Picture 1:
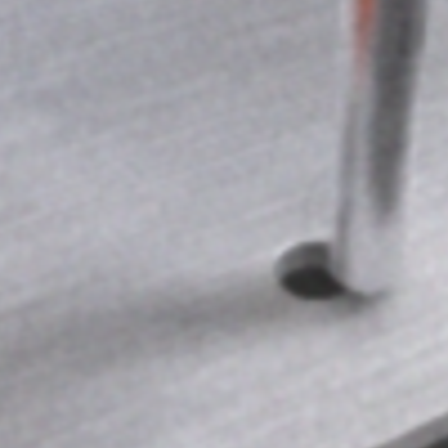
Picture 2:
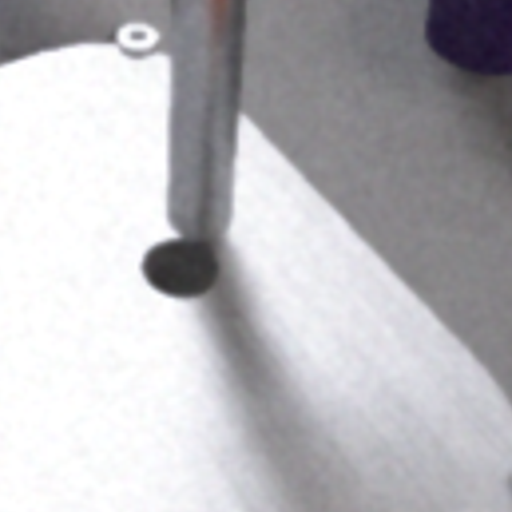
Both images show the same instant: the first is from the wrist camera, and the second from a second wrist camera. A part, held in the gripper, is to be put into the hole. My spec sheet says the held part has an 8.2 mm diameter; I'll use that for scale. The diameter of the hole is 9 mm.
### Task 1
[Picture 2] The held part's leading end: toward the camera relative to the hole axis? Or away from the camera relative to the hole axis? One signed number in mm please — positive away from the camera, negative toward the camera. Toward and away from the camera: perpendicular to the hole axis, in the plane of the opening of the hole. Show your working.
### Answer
Picture 2: tip at [198, 218], hole at [179, 267]
Picture 1: tip at [367, 267], hole at [315, 268]
Let g be the gap along the axis, d the offset away from picture 2's camera, and s the offset to the right in picture 2
s ≈ 2.1 mm
In picture 2 it looks 5.8 mm out along the axis: 0.67 g + 0.74 d - 0.01 s = 5.8
In picture 1 it looks 5.5 mm across the axis (right is positive): 1.0 d = 5.5
Solving: g = 2.6 mm, d = 5.5 mm
=> +5.5
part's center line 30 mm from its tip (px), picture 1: [382, 38]
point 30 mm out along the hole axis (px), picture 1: [325, 44]
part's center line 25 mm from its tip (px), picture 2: [206, 55]
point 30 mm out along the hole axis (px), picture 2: [186, 69]
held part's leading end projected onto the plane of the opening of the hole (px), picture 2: [198, 234]
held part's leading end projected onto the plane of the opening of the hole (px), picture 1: [366, 285]

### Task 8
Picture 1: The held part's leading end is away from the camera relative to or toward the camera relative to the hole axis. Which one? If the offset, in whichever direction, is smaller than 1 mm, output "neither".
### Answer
toward
